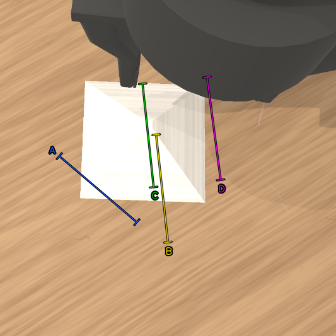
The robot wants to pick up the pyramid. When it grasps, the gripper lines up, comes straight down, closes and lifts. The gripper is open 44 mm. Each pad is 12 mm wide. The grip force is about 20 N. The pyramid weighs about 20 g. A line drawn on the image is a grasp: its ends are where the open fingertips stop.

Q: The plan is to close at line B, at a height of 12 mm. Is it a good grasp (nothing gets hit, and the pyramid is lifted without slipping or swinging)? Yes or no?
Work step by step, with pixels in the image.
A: Open fingertips: [156, 134] and [167, 242]
Way in: a finger hits the pyramid at [144, 127].
Answer: No
